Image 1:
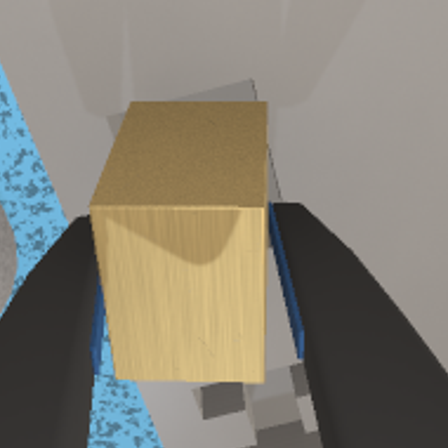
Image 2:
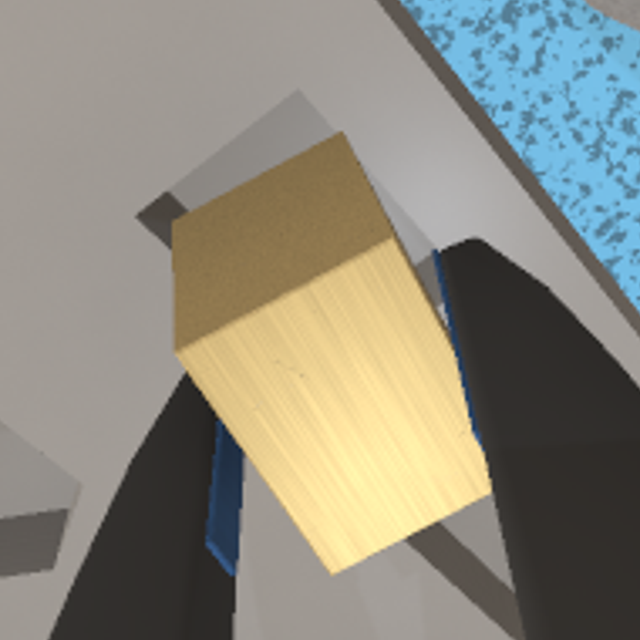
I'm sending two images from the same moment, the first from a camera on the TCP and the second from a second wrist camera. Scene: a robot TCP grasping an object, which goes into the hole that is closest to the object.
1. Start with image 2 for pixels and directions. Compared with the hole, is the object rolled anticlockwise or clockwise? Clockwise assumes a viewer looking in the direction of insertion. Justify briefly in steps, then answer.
Across its leading end, its midline runs from (238,322) to (399,236)
Matched to the hole, that would run from (249,335) to (389,222)
So it's rolled about 12° clockwise
=> Clockwise
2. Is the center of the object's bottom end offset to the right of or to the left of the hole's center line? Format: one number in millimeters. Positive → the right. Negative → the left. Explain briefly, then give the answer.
Leading end at (318,279), hole at (307,251)
Gap along the axis ≈ 4.3 mm
Pushed straight in, it lands at (317,264)
Its miss has a component of 9.7 px to the right
Scale that way ≈ 7.01 px/mm
Offset = 9.7 / 7.01 = 1.4 mm
=> 1.4
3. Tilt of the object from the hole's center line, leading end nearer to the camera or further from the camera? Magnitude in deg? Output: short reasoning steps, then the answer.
Leading end at (318,279)
30 mm back along its center line: (351,388)
If it were straight, that would be at (323,410)
The difference has a component of 19.3 px nearer to the camera
At about 6.91 px/mm, that's 19.3 / 6.91 = 2.8 mm
Its rear end leans asin(2.8 / 30) = 5° that way, so its leading end points further from the camera
=> 5° further
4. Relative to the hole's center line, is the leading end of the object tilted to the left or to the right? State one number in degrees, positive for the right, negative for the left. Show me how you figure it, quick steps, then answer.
Leading end at (318,279)
30 mm back along its center line: (351,388)
If it were straight, that would be at (323,410)
The difference has a component of 27.8 px to the right
At about 8.62 px/mm, that's 27.8 / 8.62 = 3.2 mm
Its rear end leans asin(3.2 / 30) = 6° that way, so its leading end points to the left
=> -6
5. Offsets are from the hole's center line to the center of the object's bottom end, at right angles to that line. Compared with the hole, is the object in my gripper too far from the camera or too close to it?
It's too far from the camera.
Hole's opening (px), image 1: (204,183)
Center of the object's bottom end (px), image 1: (203,182)
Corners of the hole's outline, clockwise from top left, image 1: (105,116), (252,78), (292,242), (162,274)
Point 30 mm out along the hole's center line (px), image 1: (213,266)
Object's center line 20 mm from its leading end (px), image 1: (193,240)
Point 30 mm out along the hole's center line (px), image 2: (310,374)
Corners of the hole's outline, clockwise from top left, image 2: (134,216), (298,88), (469,285), (315,389)
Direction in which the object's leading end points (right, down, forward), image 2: [-0.20, -0.44, 0.88]
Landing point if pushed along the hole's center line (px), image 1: (202,172)
